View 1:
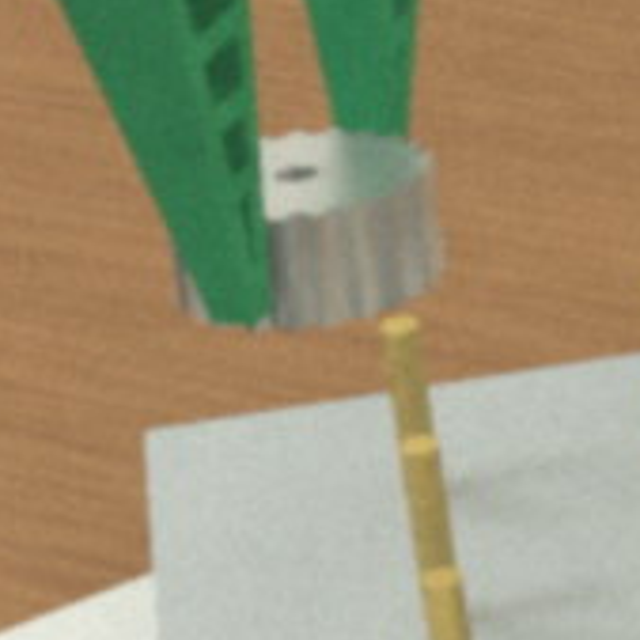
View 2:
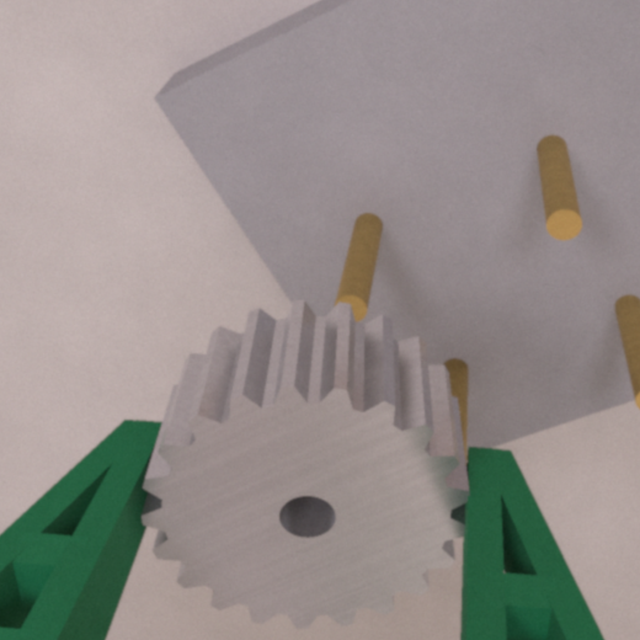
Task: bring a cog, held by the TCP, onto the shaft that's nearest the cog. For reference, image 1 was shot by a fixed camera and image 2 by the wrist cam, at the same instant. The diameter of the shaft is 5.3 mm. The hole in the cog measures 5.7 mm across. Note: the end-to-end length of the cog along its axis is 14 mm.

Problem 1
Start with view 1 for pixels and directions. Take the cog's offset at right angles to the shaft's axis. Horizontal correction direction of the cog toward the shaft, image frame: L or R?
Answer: R

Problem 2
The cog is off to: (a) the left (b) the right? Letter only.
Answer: a

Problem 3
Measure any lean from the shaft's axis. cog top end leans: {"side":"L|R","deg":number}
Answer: {"side":"R","deg":2}

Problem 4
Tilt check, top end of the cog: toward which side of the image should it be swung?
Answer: Left

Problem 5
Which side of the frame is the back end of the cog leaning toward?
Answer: Right

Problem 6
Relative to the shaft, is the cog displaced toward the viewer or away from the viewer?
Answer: Away from the viewer

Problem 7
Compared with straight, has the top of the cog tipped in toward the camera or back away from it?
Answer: It has tipped 6 degrees back away from the camera.

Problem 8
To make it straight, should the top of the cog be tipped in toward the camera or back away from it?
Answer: It should be tipped 6 degrees in toward the camera.

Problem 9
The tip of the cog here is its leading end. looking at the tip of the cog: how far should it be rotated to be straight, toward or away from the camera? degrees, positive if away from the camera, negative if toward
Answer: +6°
